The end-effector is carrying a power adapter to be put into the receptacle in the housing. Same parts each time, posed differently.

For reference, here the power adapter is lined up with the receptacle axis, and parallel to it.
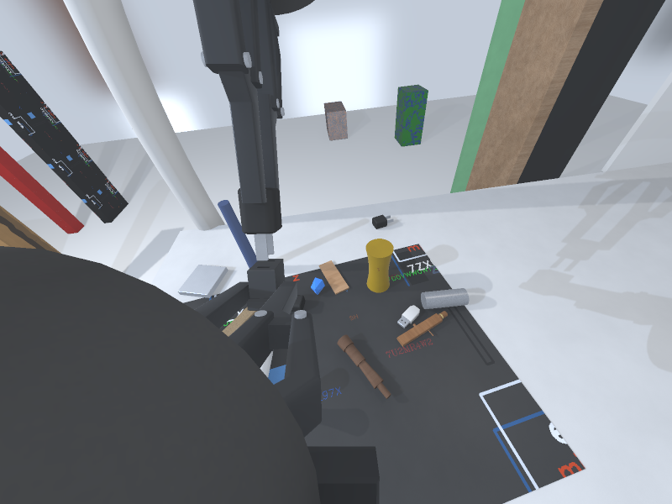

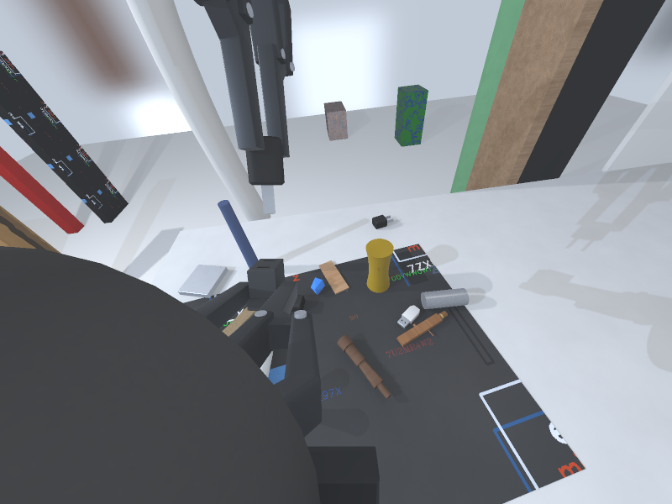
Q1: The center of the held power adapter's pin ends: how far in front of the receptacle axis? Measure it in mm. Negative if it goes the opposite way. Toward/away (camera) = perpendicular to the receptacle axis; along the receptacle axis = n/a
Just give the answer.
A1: -4.3
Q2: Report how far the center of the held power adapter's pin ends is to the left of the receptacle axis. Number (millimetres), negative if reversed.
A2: -4.3
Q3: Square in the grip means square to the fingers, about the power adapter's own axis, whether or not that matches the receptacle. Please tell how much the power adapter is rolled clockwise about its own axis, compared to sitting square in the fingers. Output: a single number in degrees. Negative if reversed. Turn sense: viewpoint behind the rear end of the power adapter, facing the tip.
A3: -25
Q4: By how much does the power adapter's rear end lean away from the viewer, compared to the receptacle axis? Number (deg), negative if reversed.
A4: 0
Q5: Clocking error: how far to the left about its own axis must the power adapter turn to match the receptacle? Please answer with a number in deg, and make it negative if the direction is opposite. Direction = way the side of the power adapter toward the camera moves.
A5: 14
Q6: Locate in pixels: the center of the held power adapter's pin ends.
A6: [269, 213]
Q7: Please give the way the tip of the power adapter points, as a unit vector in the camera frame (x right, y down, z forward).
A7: [0.01, 0.97, 0.25]
